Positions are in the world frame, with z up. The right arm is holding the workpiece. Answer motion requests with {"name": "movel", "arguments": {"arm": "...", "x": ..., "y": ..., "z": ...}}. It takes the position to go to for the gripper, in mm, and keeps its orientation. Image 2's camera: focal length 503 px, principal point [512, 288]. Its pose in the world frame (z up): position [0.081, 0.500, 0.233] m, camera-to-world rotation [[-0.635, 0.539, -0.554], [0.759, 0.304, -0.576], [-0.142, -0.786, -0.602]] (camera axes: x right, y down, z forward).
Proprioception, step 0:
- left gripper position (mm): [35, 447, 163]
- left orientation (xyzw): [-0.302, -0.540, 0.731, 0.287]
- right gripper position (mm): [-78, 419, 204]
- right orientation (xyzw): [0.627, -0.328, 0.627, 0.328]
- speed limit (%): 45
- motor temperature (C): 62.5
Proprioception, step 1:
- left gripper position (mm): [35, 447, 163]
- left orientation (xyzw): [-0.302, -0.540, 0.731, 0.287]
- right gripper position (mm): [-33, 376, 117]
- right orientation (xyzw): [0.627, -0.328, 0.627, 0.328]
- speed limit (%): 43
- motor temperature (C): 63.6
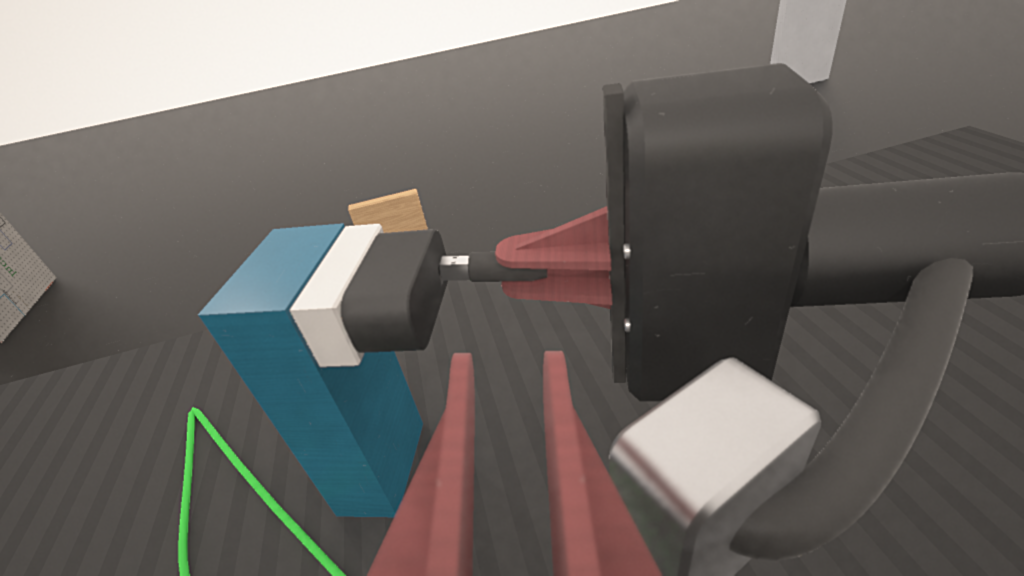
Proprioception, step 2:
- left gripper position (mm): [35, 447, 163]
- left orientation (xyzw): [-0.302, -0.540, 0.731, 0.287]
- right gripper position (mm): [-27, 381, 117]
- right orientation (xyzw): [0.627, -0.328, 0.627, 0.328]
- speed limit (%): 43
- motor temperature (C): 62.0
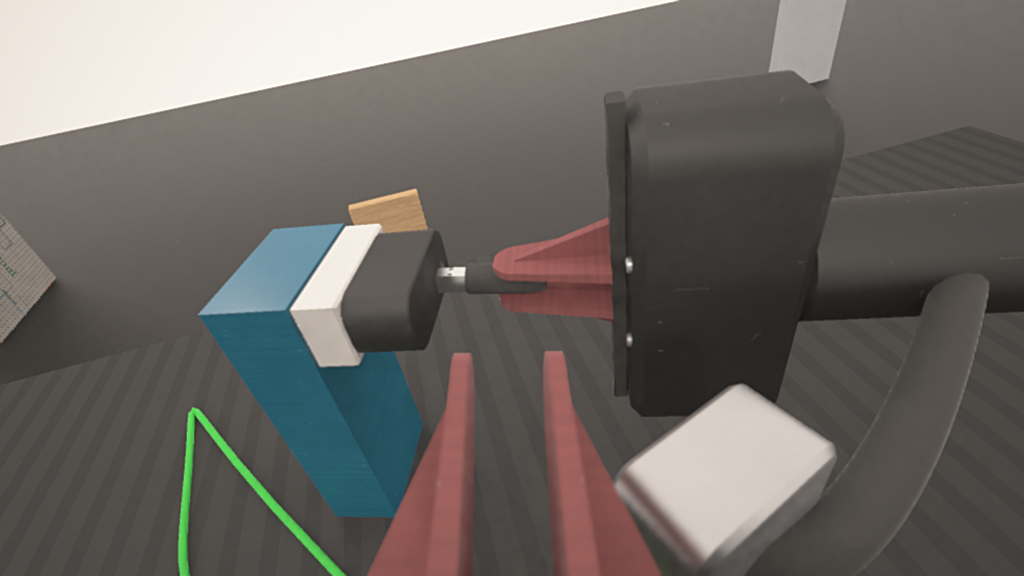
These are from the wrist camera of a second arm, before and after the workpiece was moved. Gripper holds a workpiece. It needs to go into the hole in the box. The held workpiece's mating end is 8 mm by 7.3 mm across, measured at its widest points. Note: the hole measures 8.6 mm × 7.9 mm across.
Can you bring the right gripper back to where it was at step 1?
{"name": "movel", "arguments": {"arm": "right", "x": -33, "y": 376, "z": 117}}
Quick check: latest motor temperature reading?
62.0 C
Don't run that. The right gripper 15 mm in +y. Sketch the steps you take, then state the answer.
Now at [-27, 381, 117]
Move by [0, 15, 0]
x: -27 + 0 = -27
y: 381 + 15 = 396
z: 117 + 0 = 117
Answer: {"name": "movel", "arguments": {"arm": "right", "x": -27, "y": 396, "z": 117}}
